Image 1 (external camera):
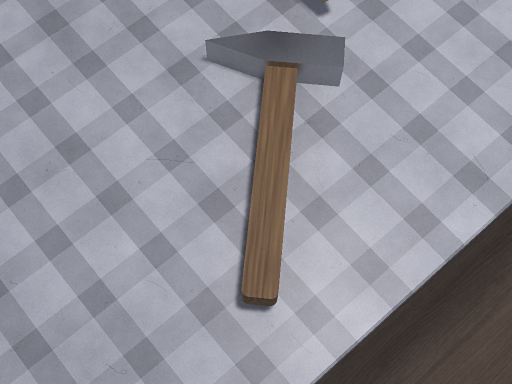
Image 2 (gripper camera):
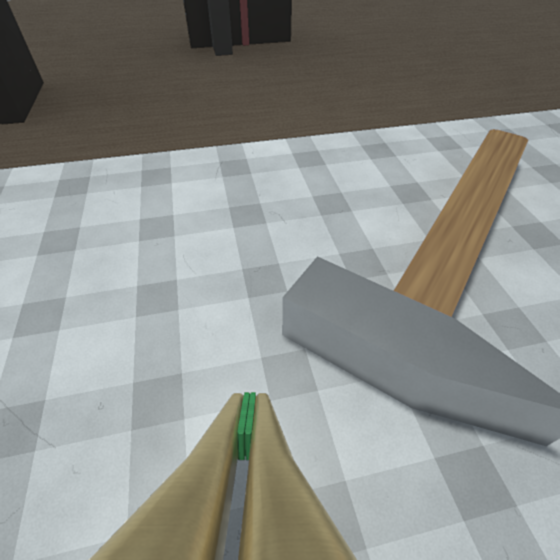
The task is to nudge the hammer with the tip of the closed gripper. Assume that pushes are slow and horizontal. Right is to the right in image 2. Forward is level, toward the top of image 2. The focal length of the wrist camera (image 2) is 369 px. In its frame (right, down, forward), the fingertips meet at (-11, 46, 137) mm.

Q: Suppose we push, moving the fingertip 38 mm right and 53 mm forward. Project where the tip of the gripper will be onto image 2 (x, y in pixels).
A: (337, 293)

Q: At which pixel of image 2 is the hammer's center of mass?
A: (400, 325)

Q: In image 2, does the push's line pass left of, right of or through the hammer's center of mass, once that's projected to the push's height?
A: Left of it

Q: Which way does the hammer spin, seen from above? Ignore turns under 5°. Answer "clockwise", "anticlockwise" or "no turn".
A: clockwise
